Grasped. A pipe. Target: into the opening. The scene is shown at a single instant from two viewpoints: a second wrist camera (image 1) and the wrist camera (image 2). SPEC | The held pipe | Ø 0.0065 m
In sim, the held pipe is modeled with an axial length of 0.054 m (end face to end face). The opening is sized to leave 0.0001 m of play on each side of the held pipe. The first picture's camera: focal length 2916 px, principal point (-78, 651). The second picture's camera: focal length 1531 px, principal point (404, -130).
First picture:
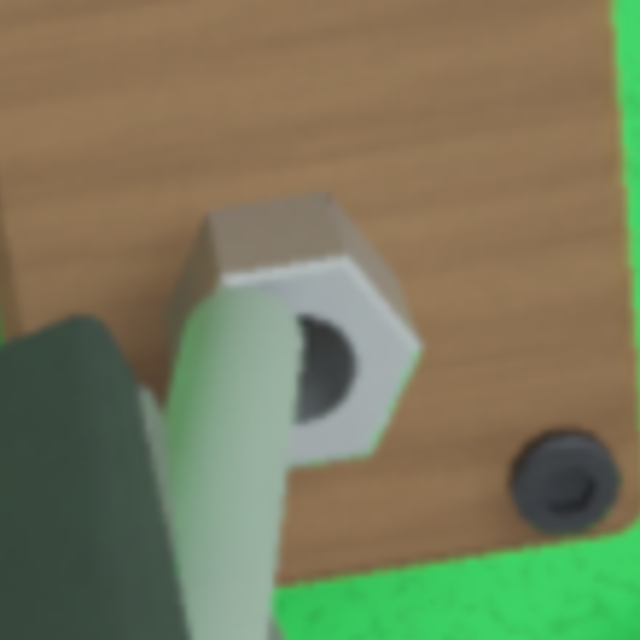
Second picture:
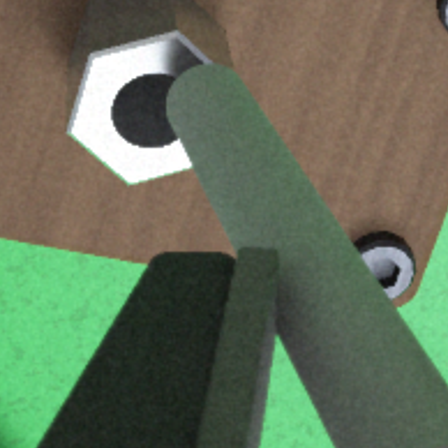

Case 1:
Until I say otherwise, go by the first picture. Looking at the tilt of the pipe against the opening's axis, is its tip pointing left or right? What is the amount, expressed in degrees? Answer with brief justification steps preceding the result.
Tip at (242, 343)
30 mm back along its center line: (207, 539)
If it were straight, that would be at (295, 582)
The difference has a component of 75.2 px left
At about 21.66 px/mm, that's 75.2 / 21.66 = 3.5 mm
Its back end leans asin(3.5 / 30) = 7° that way, so its tip points right
Answer: right, 7°
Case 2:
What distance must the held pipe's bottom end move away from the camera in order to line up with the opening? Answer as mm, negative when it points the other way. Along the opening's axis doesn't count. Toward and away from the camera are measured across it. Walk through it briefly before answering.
The first picture: tip at (242, 343), opening at (298, 369)
The second picture: tip at (206, 102), opening at (153, 111)
Let g be the gap along the axis, d the offset away from the first picture's camera, and s the offset to the right in the first picture
s ≈ -2.7 mm
In the first picture it looks -2.2 mm out along the axis: 0.39 g + 0.92 d + 0.02 s = -2.2
In the second picture it looks -0.1 mm out along the axis: 0.45 g - 0.25 d + 0.86 s = -0.1
Solving: g = 2.9 mm, d = -3.6 mm
Answer: 3.6
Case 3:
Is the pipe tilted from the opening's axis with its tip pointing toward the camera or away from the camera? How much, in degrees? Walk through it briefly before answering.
Tip at (242, 343)
30 mm back along its center line: (207, 539)
If it were straight, that would be at (295, 582)
The difference has a component of 58.8 px toward the camera
At about 19.27 px/mm, that's 58.8 / 19.27 = 3.1 mm
Its back end leans asin(3.1 / 30) = 6° that way, so its tip points away from the camera
Answer: away, 6°
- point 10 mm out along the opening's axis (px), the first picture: (316, 440)
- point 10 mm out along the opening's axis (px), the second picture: (159, 171)
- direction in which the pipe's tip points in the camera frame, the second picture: [-0.32, -0.21, 0.92]
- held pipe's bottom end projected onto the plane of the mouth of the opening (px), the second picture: (203, 86)
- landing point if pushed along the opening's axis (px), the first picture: (238, 324)
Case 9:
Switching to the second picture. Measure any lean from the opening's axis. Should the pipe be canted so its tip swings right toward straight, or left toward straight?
Right
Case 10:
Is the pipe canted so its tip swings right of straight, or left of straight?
Left
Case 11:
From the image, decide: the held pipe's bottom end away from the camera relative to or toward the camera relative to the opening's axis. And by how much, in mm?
toward, 1.4 mm
